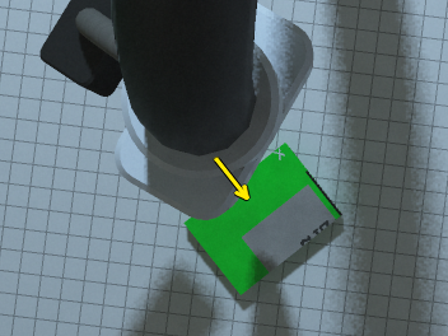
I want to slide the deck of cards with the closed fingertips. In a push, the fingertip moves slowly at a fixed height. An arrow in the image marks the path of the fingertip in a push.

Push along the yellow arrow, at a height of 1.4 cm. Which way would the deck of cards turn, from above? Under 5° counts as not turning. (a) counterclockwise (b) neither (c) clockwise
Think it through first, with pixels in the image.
The push goes from (216, 159) to (246, 197).
In the image, it goes mostly down.
The center of mass is at (263, 218).
The push's line passes through the center of mass.
Pushing down, through the center of mass, slides it with almost no turn.
Answer: b
